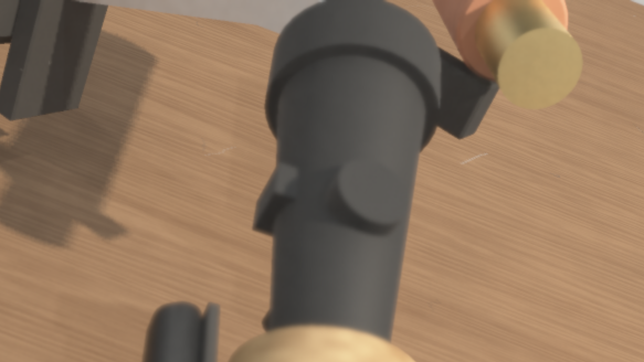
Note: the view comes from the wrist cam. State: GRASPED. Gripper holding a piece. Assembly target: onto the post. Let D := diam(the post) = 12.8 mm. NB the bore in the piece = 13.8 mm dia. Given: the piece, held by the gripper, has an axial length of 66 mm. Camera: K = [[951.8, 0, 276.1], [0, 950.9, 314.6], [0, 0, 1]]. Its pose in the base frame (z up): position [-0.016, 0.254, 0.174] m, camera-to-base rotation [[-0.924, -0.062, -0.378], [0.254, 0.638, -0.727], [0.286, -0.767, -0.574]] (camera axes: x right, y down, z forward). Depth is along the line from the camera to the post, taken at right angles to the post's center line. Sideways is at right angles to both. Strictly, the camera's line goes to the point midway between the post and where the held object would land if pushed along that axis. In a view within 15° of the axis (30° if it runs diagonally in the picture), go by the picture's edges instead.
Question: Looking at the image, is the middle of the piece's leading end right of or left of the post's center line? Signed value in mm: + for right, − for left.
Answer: -24

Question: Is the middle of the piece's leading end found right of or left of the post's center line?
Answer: left

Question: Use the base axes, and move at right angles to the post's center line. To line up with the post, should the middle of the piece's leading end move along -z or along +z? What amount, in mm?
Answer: +z, 6 mm

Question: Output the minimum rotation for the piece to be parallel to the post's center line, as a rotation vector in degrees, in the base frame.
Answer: [21, -6, 1]

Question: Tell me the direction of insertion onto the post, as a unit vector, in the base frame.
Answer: [-0.26, -0.96, -0.04]

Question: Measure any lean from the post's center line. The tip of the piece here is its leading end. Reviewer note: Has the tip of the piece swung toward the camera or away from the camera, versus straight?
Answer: The tip has swung 15° toward the camera.

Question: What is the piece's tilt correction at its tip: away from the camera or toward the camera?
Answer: The tip needs 15° away from the camera.

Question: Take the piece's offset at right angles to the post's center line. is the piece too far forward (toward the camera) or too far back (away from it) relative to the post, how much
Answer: too far forward, 16 mm

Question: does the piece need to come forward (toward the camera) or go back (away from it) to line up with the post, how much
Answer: back, 16 mm

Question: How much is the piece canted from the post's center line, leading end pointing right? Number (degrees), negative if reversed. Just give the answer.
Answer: 16

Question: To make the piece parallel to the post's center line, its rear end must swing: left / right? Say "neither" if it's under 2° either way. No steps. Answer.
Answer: right

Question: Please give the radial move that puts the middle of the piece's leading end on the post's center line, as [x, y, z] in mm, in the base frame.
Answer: [-27.1, 7.0, 5.8]

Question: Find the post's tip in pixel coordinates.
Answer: (540, 69)

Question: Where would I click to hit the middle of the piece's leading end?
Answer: (355, 65)

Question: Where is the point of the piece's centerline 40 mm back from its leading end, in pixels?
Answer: (334, 283)

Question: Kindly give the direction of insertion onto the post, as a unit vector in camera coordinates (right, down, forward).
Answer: [-0.02, -0.57, 0.82]

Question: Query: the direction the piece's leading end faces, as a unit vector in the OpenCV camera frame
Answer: [0.11, -0.81, 0.57]

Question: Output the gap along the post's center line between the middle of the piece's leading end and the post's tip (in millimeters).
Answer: 5 mm

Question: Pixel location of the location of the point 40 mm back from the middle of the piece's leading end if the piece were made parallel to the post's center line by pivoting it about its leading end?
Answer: (386, 191)

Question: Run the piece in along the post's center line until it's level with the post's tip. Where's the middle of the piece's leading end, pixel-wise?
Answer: (353, 55)

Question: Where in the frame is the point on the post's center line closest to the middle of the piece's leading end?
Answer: (547, 80)
